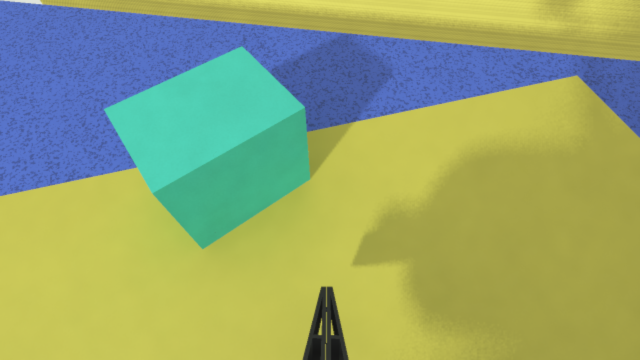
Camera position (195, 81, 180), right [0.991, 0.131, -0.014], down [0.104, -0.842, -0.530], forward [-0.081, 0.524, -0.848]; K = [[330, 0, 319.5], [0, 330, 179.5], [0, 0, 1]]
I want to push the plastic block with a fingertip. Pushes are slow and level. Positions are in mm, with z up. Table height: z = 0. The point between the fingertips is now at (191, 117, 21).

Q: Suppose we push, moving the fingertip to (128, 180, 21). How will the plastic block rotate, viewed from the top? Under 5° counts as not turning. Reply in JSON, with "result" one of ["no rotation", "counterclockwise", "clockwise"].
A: {"result": "no rotation"}
